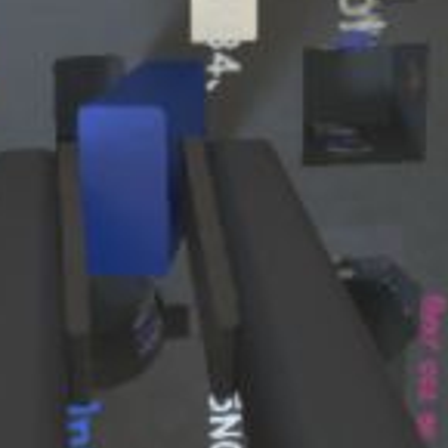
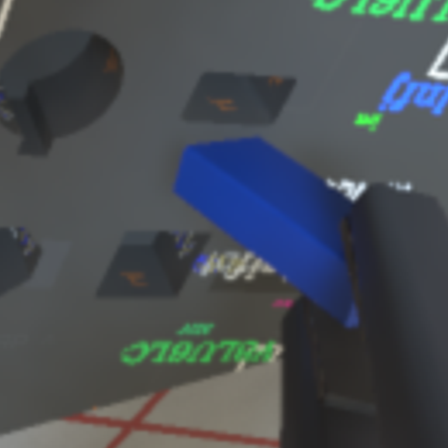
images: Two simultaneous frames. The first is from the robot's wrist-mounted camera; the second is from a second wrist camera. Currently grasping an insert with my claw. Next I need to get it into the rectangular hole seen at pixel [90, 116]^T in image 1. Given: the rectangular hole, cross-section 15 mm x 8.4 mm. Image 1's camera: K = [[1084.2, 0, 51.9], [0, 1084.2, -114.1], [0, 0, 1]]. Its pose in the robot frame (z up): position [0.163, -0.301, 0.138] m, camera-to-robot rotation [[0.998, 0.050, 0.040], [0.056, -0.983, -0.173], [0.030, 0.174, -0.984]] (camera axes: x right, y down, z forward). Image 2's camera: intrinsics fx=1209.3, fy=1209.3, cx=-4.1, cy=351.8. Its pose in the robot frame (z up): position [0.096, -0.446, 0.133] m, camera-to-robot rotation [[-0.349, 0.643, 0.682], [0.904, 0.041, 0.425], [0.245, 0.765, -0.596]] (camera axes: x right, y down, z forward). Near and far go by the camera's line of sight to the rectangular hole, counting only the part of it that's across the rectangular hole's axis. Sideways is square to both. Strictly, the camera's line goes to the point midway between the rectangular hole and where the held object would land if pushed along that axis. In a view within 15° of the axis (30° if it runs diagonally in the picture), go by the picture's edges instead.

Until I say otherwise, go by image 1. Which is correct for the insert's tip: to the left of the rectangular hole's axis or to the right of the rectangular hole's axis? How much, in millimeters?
Right, 9.1 mm
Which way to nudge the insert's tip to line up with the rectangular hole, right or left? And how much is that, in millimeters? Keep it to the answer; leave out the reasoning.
Left, 9.1 mm
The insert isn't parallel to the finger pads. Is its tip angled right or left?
Right
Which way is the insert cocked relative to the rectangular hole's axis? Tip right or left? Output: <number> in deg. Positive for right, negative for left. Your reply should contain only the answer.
+11
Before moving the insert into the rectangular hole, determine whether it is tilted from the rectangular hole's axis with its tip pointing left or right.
Right
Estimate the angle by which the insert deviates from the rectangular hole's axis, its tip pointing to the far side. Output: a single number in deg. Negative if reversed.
+16
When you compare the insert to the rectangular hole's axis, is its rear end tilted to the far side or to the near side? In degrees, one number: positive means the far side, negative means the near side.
-16
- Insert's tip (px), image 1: (173, 122)
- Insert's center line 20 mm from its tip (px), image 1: (148, 157)
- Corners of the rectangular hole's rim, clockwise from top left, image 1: (52, 56), (125, 54), (127, 175), (56, 178)
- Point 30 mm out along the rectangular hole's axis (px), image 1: (112, 245)
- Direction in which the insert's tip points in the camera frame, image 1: [0.23, 0.04, 0.97]
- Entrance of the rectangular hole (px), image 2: (238, 99)
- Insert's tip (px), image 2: (217, 164)
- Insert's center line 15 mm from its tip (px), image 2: (288, 216)
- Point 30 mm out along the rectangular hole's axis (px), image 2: (329, 259)
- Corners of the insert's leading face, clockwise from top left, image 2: (185, 145), (262, 135), (247, 183), (171, 194)
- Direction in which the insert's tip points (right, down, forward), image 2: [-0.50, -0.55, 0.66]
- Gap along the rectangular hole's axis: 2.5 mm
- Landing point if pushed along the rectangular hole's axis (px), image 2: (211, 152)
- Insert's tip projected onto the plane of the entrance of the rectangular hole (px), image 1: (170, 113)
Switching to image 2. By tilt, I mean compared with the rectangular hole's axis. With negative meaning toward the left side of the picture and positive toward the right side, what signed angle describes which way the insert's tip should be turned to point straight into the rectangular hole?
+20°
